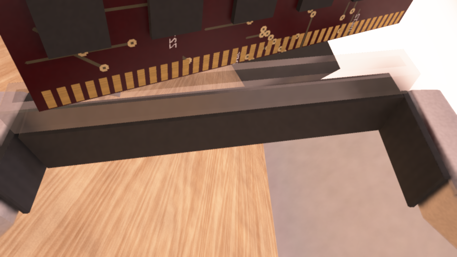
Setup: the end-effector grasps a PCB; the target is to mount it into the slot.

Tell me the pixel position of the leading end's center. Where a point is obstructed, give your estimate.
(263, 54)
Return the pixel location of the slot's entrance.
(221, 77)
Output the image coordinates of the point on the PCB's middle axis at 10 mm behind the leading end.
(275, 10)
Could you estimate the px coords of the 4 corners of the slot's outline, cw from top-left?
(16, 89), (399, 55), (406, 66), (12, 102)
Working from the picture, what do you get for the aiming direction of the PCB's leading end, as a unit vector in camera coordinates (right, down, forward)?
[-0.14, 0.63, 0.77]
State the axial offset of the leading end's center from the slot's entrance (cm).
0.56 cm
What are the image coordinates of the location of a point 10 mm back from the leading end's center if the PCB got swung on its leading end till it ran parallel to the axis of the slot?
(269, 11)
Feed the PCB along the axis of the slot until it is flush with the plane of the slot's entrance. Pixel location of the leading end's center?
(260, 74)
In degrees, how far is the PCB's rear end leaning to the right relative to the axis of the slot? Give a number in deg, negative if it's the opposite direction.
6
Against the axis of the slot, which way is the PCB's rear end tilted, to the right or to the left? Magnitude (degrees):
Right, 6°
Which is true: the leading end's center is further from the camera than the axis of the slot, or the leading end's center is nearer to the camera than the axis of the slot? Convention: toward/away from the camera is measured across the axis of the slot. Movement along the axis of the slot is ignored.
Further
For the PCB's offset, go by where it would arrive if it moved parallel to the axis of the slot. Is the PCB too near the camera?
No
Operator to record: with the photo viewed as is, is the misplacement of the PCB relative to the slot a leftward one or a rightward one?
Rightward
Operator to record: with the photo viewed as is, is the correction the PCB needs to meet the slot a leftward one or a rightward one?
Leftward
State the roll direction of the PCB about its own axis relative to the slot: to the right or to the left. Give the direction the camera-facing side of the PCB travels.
Right
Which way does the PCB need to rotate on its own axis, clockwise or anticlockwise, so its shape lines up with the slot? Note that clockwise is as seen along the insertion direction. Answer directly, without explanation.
Clockwise
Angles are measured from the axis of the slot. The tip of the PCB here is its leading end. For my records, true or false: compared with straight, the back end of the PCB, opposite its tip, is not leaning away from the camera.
False
